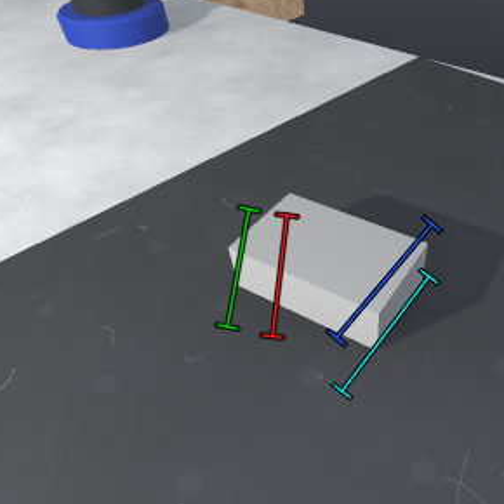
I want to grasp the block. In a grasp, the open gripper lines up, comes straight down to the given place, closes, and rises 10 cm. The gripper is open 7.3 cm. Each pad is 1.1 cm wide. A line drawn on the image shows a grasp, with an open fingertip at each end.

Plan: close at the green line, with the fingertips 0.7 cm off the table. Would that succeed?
No.
